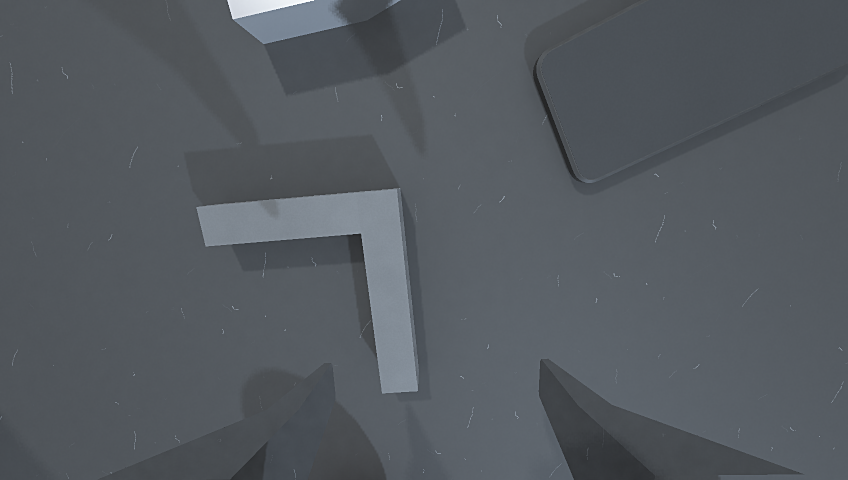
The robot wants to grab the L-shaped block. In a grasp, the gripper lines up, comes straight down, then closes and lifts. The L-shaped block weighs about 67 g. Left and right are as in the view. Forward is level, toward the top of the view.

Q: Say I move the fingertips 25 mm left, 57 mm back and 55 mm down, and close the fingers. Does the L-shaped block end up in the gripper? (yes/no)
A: no
